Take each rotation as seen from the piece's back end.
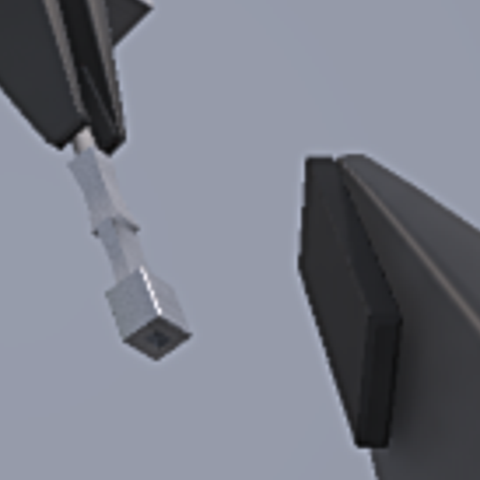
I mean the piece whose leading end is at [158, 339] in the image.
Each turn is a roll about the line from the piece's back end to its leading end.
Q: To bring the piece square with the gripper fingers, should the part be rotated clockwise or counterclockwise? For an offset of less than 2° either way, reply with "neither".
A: Clockwise
